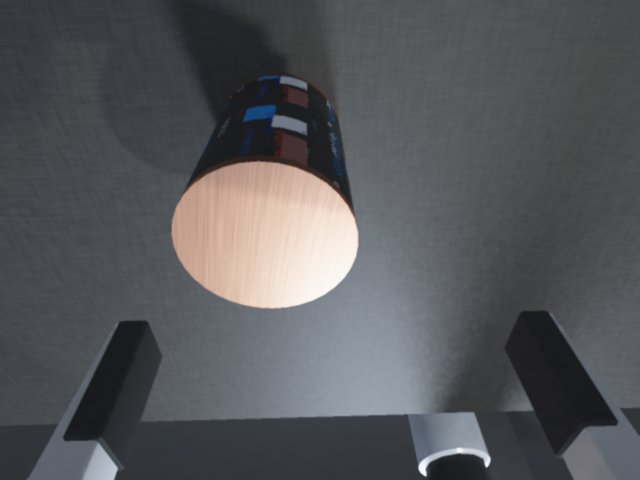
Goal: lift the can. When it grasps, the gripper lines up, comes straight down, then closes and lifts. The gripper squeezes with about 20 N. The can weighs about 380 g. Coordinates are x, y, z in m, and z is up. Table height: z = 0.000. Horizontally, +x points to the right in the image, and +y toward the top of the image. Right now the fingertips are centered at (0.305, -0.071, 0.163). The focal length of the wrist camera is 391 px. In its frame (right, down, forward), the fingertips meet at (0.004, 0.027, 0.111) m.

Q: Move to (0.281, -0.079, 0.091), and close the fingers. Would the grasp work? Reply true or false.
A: true

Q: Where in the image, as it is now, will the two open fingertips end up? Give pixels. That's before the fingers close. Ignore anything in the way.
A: (154, 218) and (384, 213)

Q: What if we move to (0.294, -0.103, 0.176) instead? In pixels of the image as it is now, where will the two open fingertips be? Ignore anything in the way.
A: (131, 442) and (460, 432)

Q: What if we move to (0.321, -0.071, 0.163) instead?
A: (210, 337) and (563, 329)

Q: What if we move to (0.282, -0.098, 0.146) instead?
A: (123, 349) and (404, 342)

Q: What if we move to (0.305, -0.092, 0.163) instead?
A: (171, 382) and (488, 374)
